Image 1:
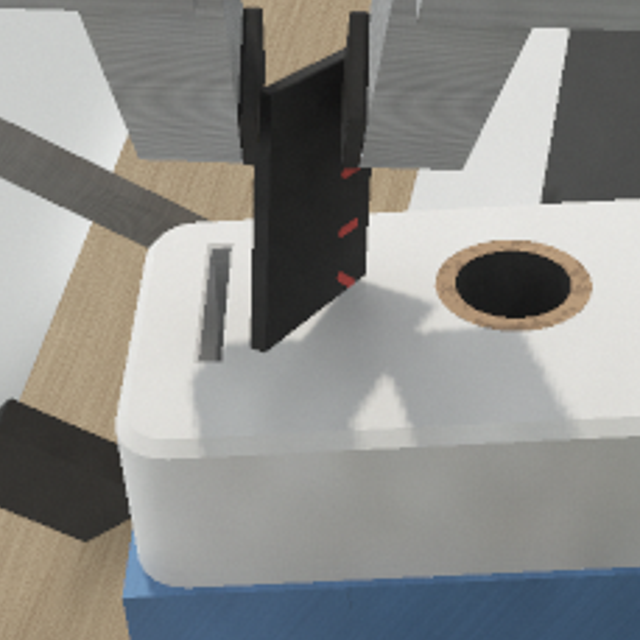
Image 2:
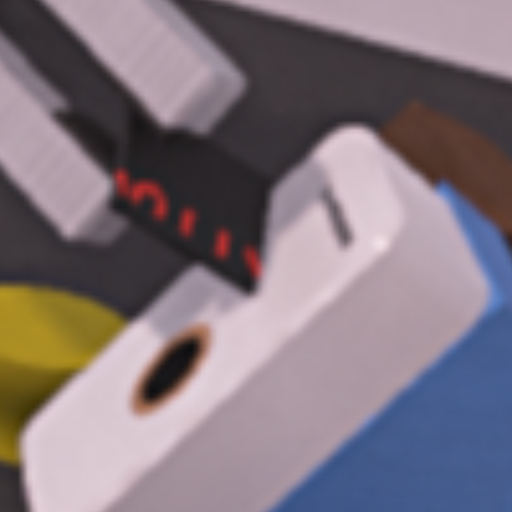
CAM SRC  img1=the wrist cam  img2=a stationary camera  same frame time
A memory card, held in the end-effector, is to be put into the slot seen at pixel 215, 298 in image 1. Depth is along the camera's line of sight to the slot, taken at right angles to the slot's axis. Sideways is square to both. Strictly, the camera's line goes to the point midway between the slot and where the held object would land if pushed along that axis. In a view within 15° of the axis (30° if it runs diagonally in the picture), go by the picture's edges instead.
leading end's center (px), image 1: (310, 310)
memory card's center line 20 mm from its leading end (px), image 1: (316, 160)
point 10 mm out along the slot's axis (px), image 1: (207, 234)
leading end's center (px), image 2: (262, 239)
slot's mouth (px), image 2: (334, 216)
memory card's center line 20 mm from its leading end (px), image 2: (174, 183)
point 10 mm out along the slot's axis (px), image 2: (293, 179)
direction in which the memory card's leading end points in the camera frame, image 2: [0.81, 0.45, 0.37]
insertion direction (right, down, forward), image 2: [0.76, 0.59, 0.28]
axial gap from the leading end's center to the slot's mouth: 2.8 mm
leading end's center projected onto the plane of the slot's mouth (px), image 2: (274, 249)
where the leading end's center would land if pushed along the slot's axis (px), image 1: (312, 328)
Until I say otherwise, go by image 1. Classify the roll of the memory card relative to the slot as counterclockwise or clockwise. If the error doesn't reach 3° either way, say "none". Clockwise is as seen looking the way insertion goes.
clockwise
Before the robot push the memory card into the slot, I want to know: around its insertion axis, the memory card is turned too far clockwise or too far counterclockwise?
Too far clockwise
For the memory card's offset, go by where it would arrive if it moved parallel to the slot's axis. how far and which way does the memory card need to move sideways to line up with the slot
11.8 mm left
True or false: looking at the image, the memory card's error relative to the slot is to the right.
True
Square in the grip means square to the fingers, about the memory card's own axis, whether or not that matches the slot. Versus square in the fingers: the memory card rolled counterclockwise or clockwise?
clockwise
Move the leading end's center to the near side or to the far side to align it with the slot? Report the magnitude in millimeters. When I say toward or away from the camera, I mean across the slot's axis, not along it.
8.4 mm to the far side
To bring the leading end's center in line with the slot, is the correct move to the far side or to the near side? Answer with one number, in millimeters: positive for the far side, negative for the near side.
+8.4
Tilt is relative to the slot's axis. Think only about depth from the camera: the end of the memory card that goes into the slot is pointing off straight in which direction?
Toward the camera
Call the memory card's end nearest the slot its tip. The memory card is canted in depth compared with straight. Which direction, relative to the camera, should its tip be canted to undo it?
Away from the camera
